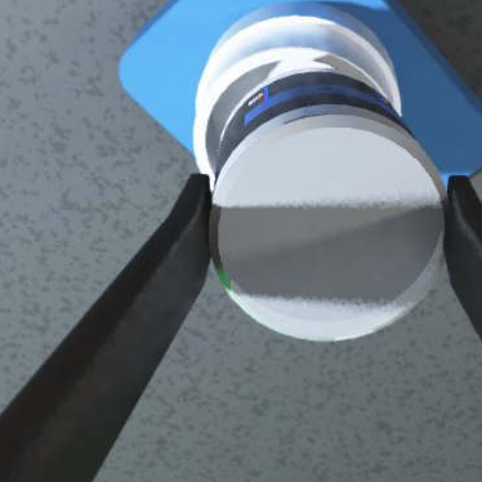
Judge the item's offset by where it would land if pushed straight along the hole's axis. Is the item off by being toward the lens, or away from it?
Toward the lens, 3.3 mm.
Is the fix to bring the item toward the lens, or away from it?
Away from the lens, 3.3 mm.
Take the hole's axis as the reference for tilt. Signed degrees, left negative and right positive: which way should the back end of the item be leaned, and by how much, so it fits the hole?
-5°
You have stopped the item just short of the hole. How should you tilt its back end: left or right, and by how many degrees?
Left, 5°
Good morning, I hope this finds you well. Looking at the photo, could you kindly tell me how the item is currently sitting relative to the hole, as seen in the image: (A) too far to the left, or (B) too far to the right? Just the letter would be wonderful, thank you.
B
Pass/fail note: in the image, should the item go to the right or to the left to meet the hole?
To the left
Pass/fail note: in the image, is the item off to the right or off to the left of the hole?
Off to the right
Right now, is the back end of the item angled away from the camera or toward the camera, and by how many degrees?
Toward the camera, 11 degrees
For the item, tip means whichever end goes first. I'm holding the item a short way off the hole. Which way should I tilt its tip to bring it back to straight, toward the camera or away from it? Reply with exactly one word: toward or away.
toward
